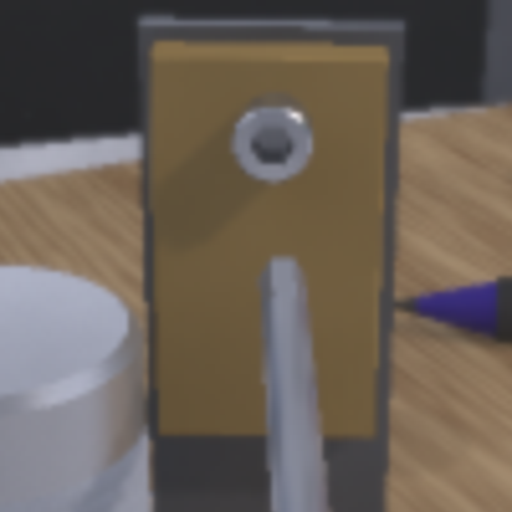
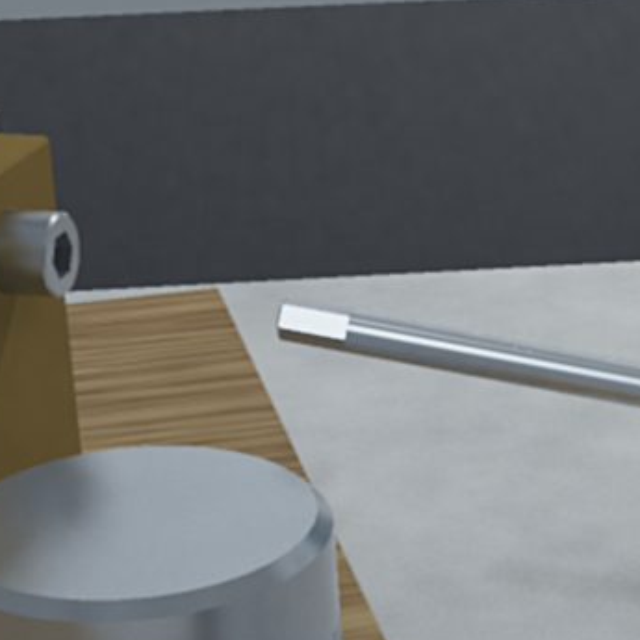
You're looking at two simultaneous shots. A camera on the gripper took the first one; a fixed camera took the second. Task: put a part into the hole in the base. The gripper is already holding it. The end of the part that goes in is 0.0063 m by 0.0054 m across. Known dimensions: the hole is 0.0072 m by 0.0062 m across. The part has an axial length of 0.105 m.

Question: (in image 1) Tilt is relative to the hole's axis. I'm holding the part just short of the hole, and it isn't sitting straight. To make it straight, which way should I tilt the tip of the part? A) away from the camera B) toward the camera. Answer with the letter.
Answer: A
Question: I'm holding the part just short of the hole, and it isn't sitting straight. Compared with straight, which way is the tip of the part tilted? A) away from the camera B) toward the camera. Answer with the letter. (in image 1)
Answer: B
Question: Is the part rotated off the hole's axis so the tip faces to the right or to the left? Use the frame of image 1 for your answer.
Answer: left
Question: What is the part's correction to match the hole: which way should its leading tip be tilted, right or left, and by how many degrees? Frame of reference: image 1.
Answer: Right, 5 degrees
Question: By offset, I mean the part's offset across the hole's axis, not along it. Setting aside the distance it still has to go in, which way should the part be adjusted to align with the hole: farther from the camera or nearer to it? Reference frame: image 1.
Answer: Nearer
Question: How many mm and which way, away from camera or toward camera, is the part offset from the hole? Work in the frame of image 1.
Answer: 8.1 mm away from the camera.
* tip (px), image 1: (282, 274)
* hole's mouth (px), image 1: (272, 145)
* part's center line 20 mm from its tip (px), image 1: (288, 356)
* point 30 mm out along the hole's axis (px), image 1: (263, 212)
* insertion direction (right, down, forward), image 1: [-0.06, -0.40, 0.91]
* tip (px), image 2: (281, 318)
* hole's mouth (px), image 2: (62, 255)
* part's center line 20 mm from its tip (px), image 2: (418, 343)
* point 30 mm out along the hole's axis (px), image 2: (260, 267)
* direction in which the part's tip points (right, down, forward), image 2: [-0.98, -0.19, 0.11]
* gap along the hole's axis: 31.7 mm
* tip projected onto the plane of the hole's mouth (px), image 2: (75, 304)
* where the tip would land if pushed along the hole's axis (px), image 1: (289, 197)
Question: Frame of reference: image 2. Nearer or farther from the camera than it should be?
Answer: farther
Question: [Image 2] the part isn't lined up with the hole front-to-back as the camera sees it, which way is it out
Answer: back, away from the camera
